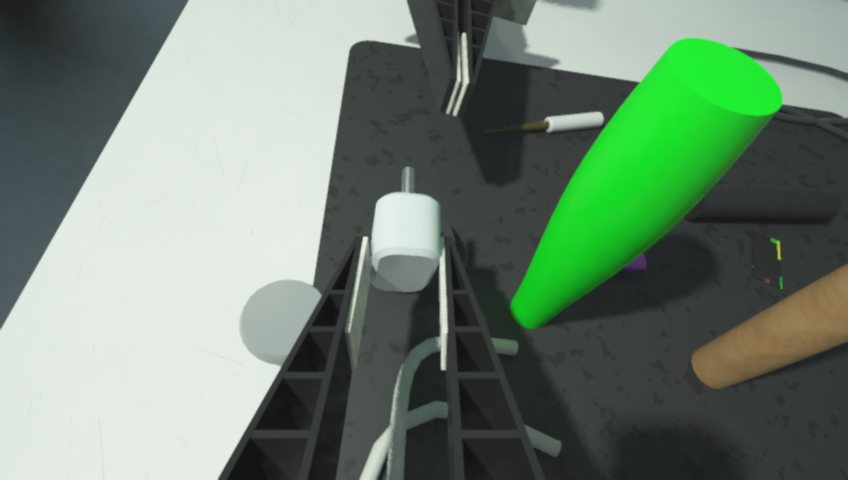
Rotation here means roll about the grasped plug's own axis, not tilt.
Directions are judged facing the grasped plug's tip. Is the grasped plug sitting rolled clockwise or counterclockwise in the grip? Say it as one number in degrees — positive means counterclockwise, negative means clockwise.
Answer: +10
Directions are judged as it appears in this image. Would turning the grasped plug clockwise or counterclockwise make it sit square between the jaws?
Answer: Counterclockwise
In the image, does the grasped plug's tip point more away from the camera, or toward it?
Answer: Away
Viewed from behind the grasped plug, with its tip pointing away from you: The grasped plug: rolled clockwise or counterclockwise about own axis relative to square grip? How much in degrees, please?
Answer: Clockwise, 10°
